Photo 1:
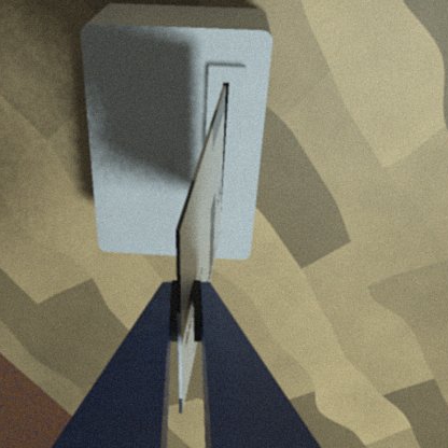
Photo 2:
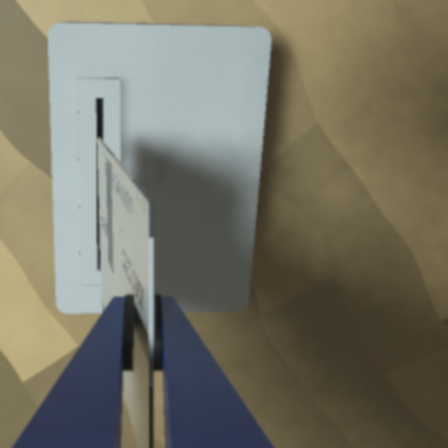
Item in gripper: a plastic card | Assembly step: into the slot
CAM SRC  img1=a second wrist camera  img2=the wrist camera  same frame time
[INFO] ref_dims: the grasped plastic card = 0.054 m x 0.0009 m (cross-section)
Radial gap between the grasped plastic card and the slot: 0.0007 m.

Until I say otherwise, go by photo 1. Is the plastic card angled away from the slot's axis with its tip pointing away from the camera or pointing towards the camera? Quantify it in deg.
2.4° towards
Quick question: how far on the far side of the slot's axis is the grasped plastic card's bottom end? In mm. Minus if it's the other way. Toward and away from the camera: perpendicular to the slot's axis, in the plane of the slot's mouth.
-7.2
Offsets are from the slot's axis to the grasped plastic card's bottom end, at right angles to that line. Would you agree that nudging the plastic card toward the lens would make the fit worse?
Yes
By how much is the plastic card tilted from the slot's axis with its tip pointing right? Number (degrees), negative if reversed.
4.7
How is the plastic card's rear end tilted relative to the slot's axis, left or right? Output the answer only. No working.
left
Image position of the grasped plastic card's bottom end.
(221, 166)
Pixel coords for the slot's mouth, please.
(221, 156)
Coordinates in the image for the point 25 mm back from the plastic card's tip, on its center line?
(212, 201)
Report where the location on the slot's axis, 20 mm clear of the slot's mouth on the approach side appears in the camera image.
(220, 178)
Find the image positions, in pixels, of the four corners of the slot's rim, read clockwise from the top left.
(222, 82), (229, 82), (220, 220), (214, 219)
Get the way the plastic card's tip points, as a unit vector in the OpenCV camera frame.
[0.16, -0.62, 0.77]
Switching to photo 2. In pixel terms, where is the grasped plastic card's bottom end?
(101, 233)
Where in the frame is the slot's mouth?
(100, 188)
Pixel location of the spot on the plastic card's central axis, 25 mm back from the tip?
(111, 257)
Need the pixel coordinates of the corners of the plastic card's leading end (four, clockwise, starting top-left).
(97, 143), (100, 142), (105, 316), (102, 316)
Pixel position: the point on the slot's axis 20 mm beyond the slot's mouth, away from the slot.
(101, 203)
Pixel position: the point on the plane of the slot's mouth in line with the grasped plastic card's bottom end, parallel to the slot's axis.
(99, 210)
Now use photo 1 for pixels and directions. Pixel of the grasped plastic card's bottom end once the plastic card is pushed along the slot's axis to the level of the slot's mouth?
(223, 138)
